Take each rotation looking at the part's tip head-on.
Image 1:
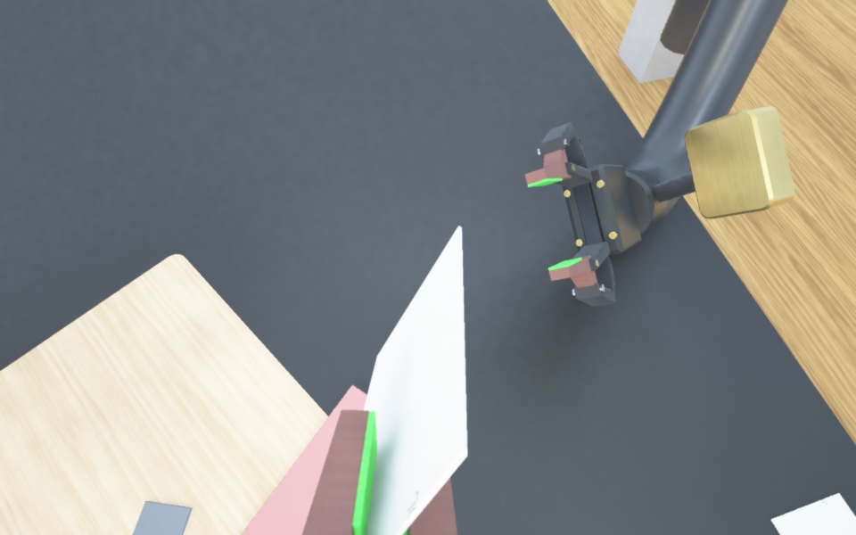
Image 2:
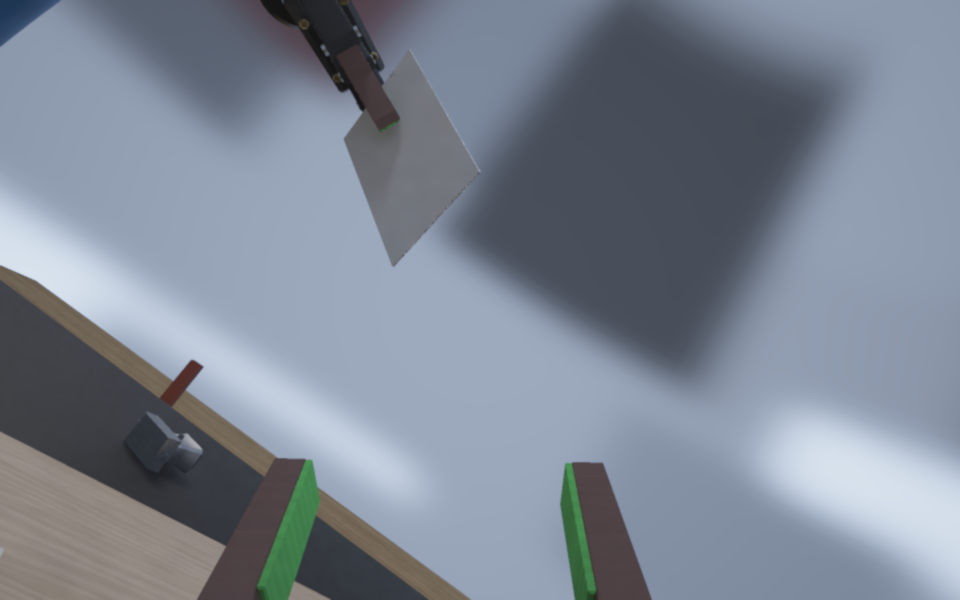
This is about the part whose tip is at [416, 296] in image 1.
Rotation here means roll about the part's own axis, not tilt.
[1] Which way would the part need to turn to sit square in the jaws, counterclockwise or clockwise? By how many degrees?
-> clockwise, 28 degrees

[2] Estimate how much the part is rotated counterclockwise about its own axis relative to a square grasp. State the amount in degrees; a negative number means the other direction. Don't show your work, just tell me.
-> 28
